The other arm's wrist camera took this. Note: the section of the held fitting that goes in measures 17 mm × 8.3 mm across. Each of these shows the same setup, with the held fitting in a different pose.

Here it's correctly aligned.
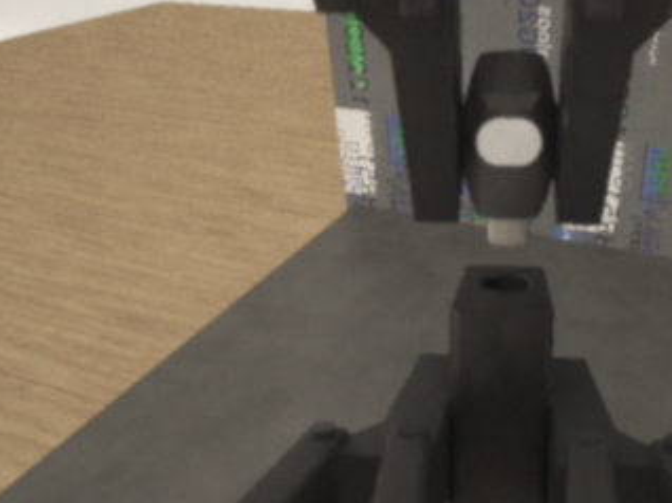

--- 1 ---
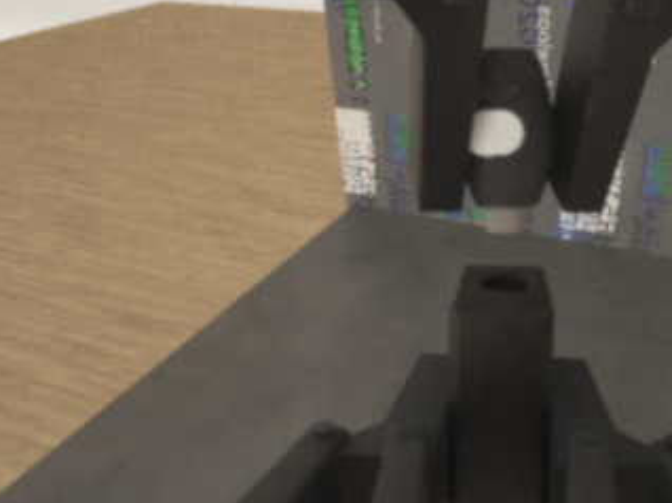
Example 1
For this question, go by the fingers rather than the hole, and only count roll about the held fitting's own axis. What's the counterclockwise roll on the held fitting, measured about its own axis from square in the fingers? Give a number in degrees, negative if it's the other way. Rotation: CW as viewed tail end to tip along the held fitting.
-25
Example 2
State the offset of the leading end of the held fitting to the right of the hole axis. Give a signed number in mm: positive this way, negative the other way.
0
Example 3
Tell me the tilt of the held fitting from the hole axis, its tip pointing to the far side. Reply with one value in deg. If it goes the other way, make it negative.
-2
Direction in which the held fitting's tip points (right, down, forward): [0.02, 0.99, 0.12]

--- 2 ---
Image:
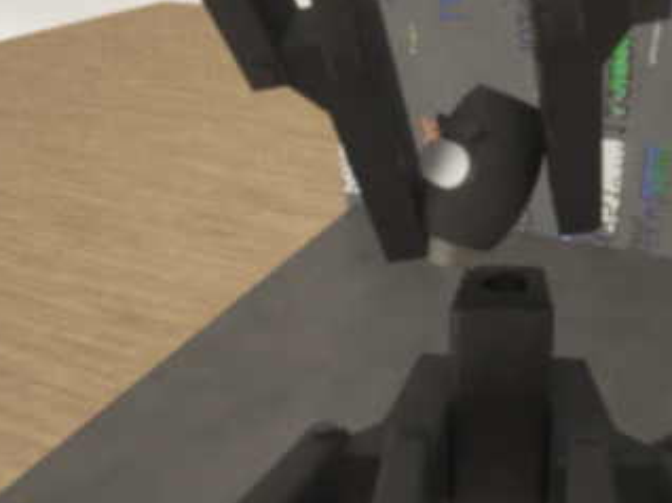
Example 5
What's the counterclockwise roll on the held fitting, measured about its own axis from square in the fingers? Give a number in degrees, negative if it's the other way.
-29
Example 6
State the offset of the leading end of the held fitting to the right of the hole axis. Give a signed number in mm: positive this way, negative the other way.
-13
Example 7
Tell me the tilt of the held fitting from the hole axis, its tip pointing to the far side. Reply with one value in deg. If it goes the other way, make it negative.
0
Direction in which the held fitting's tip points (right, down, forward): [-0.36, 0.92, 0.16]

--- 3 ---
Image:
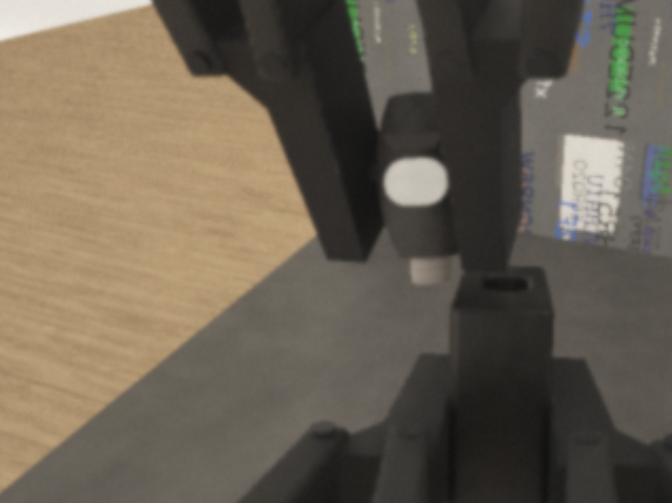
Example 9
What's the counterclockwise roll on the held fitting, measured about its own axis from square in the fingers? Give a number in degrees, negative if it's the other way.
11
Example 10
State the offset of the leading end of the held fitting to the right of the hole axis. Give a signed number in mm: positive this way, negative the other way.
-17
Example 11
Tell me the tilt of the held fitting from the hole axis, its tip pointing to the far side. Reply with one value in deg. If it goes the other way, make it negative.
-4
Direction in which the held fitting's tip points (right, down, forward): [0.06, 0.99, 0.10]

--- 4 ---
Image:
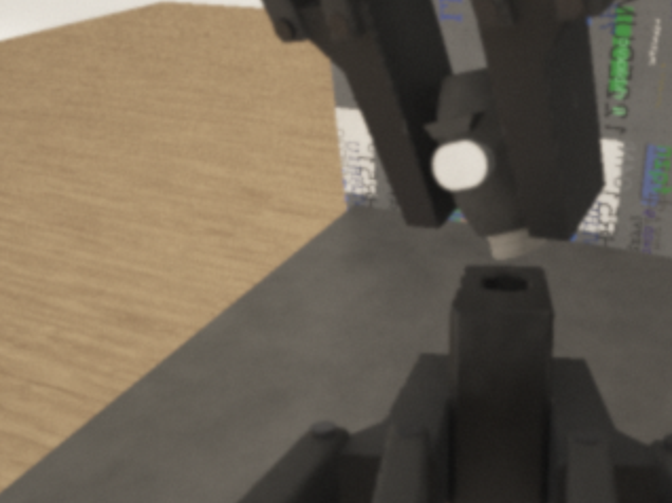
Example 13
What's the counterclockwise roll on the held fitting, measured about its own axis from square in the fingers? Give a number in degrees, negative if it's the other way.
1
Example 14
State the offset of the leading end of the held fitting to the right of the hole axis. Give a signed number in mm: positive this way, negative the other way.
3
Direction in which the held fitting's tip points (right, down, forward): [0.22, 0.96, 0.15]

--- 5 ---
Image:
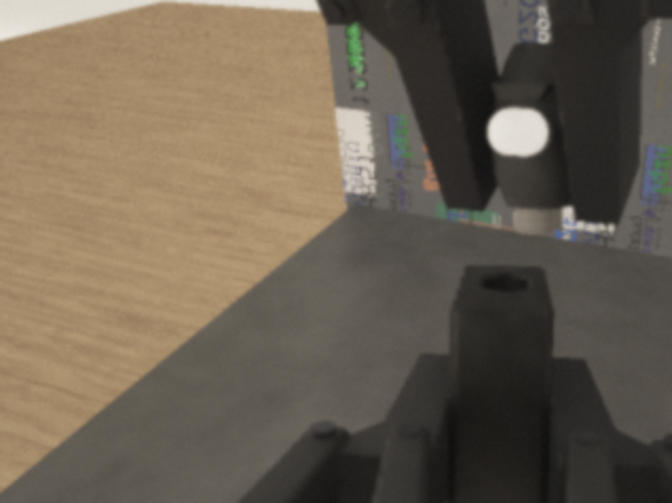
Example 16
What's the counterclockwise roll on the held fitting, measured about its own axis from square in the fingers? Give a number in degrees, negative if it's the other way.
1
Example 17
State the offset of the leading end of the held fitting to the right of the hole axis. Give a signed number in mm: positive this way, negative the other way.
7
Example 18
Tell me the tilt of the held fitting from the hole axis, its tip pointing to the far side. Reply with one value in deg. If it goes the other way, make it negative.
1
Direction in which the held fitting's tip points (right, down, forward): [-0.04, 0.98, 0.18]

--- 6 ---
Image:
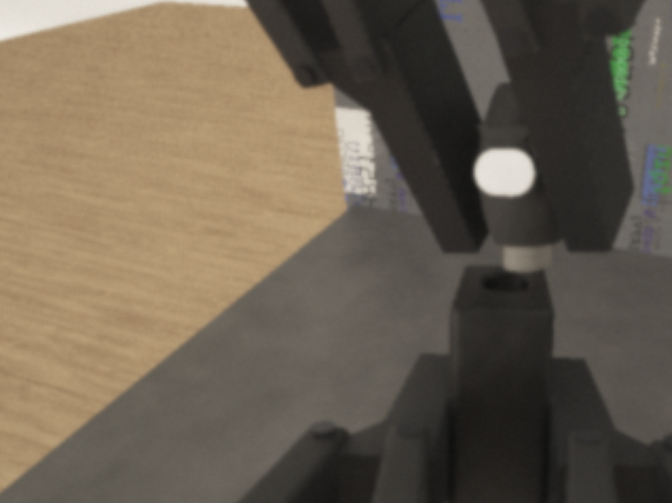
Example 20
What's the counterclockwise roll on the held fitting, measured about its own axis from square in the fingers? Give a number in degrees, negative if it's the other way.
7
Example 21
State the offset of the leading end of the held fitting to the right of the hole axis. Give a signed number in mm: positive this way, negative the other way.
5
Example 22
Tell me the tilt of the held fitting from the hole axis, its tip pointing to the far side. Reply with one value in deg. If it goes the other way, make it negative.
0
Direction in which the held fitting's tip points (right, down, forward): [-0.01, 0.99, 0.16]

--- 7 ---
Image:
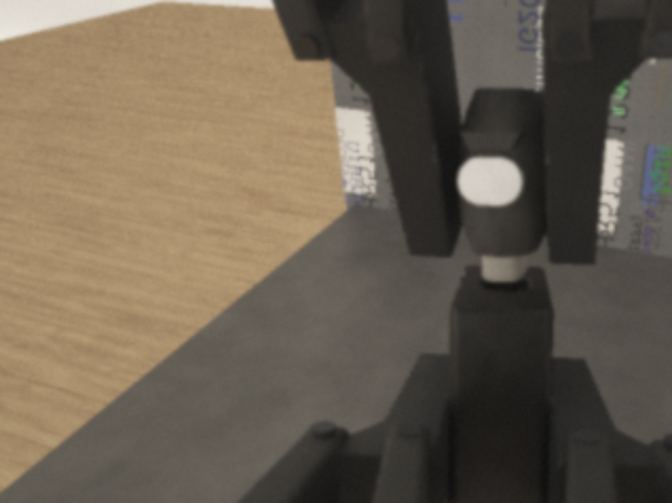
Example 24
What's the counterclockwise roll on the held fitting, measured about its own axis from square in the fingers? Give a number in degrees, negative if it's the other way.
-2
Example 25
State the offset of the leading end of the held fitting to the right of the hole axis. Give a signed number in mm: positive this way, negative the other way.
0
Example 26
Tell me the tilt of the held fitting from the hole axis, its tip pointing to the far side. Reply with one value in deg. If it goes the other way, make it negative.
1
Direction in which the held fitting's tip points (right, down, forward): [-0.01, 0.98, 0.17]
